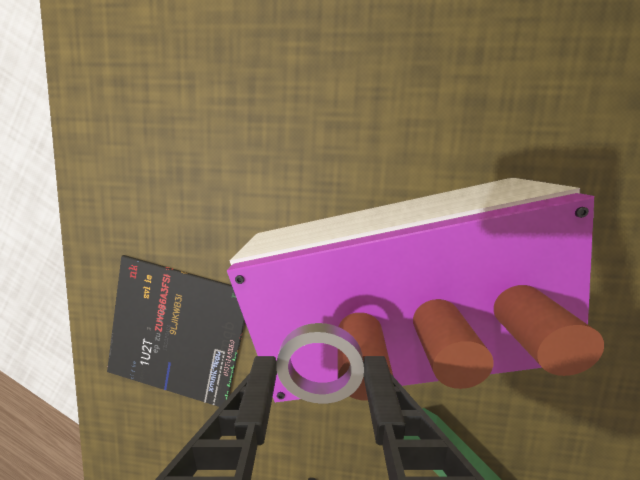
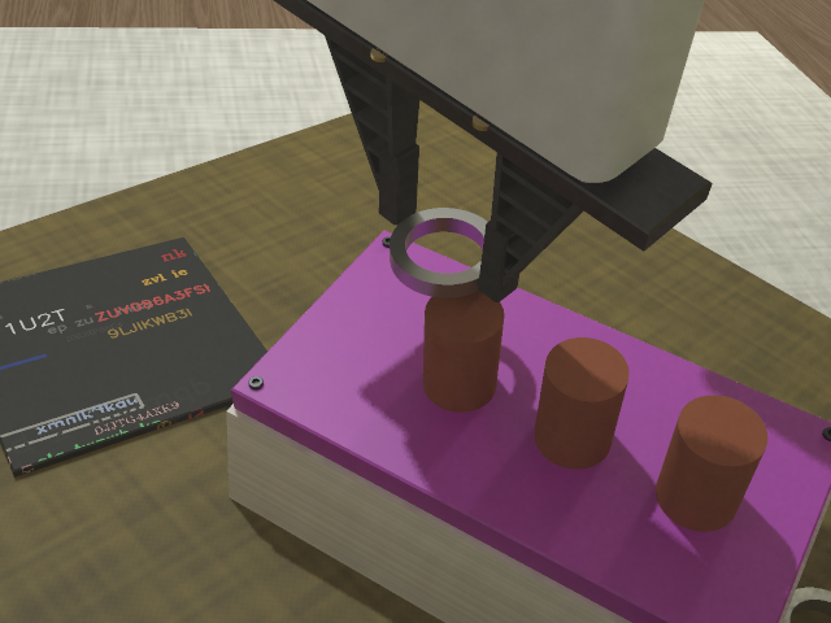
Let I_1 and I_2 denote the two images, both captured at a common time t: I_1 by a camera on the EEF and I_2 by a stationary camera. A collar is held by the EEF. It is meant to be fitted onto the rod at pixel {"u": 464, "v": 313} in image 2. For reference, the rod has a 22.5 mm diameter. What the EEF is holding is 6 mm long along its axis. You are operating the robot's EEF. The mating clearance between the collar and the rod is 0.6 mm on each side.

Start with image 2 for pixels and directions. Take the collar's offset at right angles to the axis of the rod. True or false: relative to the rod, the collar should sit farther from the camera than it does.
False

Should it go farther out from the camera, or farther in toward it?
Farther in toward the camera, 20 mm.

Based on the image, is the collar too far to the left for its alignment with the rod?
Yes

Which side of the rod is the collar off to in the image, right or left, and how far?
Left, 6 mm
